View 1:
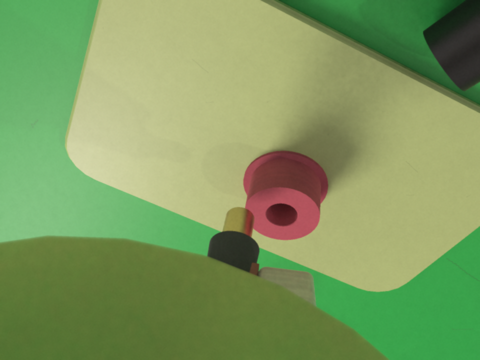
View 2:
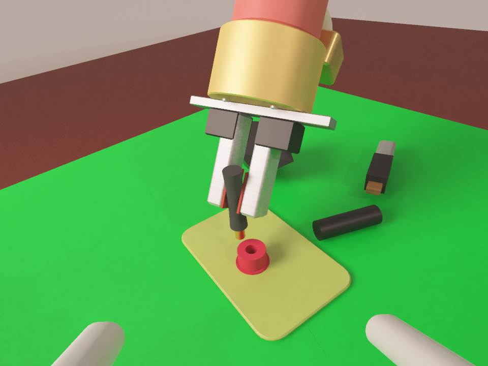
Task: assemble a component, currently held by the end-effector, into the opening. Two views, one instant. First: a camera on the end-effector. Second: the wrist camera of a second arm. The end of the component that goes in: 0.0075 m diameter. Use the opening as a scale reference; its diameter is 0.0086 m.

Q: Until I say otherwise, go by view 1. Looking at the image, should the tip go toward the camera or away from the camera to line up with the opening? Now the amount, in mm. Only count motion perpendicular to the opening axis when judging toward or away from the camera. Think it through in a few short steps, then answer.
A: View 1: tip at (240, 216), opening at (281, 215)
View 2: tip at (240, 236), opening at (251, 249)
Let g be the gap along the axis, d the offset away from view 1's camera, and s the offset to the right in view 1
s ≈ -10.8 mm
In view 1 it looks 1.7 mm out along the axis: 0.72 g + 0.69 d + 0.04 s = 1.7
In view 2 it looks 9.8 mm out along the axis: 0.69 g - 0.57 d - 0.44 s = 9.8
Solving: g = 5.3 mm, d = -2.4 mm
Final answer: Away, 2.4 mm
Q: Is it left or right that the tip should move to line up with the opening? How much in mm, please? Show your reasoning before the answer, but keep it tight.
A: Tip at (240, 216), opening at (281, 215)
Gap along the axis ≈ 5.2 mm
Pushed straight in, it lands at (243, 202)
Its miss has a component of 40.0 px left
Scale that way ≈ 3.72 px/mm
Offset = 40.0 / 3.72 = 10.8 mm
Final answer: Right, 10.8 mm
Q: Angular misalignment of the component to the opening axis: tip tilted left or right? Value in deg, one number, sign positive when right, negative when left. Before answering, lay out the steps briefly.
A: Tip at (240, 216)
10 mm back along its center line: (234, 246)
If it were straight, that would be at (234, 246)
The difference has a component of 0.0 px right
At about 4.07 px/mm, that's 0.0 / 4.07 = 0.0 mm
Its tail end leans asin(0.0 / 10) = 0° that way
Final answer: 0
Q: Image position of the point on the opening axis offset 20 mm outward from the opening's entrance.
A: (275, 274)
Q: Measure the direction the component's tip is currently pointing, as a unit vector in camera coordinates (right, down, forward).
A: [0.14, -0.66, 0.73]
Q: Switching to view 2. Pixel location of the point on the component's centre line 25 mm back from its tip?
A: (236, 209)
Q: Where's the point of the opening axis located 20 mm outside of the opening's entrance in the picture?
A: (249, 228)
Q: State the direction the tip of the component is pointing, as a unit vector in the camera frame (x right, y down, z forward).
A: [0.09, 0.81, 0.58]
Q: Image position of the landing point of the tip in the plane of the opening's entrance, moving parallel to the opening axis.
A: (240, 241)
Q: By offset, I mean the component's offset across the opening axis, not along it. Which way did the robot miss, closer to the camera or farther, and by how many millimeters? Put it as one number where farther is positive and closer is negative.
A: +8.6 mm
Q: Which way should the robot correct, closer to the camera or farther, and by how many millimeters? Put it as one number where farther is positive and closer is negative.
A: -8.6 mm
